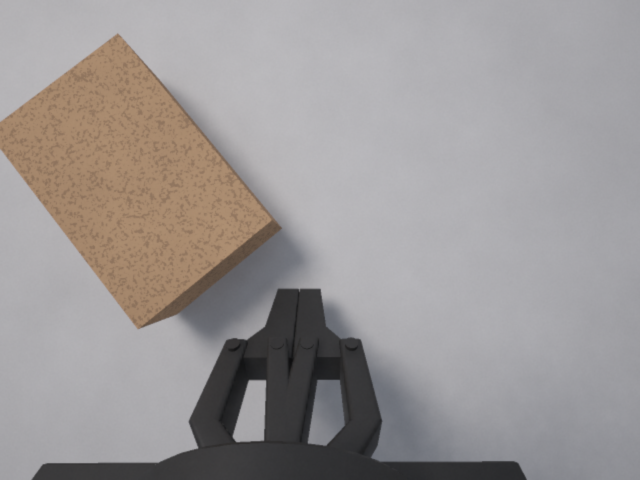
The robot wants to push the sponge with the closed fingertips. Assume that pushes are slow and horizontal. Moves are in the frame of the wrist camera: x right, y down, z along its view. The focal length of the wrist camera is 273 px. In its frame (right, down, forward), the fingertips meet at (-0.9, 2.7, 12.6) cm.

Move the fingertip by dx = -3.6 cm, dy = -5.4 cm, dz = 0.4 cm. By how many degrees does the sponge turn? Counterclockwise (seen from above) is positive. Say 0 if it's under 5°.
19

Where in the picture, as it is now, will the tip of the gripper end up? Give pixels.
(225, 183)

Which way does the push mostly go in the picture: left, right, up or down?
up

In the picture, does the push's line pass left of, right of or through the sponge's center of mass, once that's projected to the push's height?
Right of it
